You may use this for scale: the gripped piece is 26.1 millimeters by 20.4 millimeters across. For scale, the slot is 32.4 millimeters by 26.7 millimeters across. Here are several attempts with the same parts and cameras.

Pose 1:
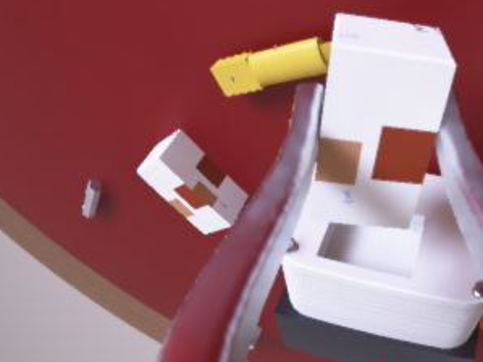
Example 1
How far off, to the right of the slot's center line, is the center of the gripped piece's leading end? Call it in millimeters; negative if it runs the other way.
-4.8
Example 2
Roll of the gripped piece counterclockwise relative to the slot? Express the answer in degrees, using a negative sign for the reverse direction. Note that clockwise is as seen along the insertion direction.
15
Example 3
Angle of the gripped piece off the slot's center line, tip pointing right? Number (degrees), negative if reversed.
-7
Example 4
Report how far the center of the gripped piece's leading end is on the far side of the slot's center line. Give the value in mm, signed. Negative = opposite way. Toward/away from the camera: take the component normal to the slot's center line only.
-9.9
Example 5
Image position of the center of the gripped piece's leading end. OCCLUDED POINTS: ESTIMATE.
(359, 201)
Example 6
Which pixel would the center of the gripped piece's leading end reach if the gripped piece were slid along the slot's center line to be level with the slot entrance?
(357, 259)

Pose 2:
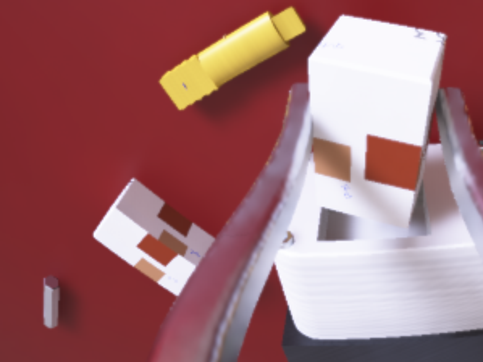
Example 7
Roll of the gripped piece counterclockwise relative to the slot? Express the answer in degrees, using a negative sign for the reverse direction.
-17
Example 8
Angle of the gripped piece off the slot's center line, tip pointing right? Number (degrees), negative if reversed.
-6
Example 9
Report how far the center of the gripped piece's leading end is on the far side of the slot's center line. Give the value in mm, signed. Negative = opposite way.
-1.4
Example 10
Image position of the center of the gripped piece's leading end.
(371, 191)
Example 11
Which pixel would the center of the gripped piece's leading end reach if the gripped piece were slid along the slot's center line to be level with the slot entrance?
(373, 211)

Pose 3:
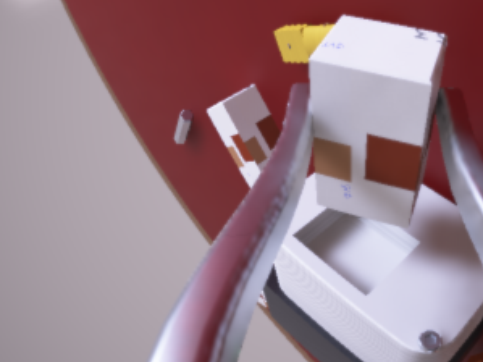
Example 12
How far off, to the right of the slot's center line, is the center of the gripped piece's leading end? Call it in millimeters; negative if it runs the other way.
4.2
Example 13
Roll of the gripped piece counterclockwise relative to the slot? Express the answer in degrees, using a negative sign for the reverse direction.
24
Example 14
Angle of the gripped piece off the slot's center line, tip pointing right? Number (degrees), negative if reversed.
0
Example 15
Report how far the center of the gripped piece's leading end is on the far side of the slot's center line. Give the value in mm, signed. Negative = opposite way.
1.4
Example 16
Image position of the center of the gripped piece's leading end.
(372, 192)
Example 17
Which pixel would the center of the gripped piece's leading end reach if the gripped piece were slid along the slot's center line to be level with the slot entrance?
(369, 236)

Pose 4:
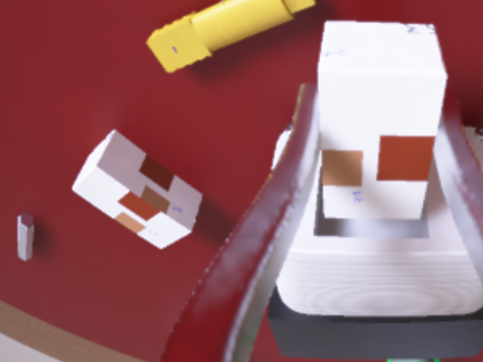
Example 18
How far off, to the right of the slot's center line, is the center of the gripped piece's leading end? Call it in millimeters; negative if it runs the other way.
0.0
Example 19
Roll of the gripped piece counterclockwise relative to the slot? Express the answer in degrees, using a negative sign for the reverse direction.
0
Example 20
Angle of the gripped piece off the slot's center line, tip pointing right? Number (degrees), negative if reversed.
0
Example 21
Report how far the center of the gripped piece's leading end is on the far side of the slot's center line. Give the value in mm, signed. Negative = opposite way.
0.0
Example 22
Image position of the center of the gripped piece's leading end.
(371, 191)
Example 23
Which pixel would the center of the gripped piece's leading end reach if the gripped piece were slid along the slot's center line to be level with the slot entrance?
(371, 200)
